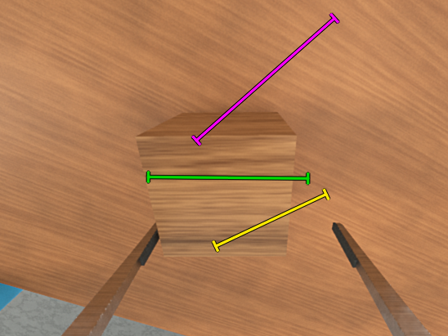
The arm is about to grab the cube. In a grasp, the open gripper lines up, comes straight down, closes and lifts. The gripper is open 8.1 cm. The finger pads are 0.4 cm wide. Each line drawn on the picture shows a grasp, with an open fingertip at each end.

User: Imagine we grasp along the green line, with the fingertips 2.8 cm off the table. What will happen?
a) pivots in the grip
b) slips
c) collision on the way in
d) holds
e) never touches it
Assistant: d
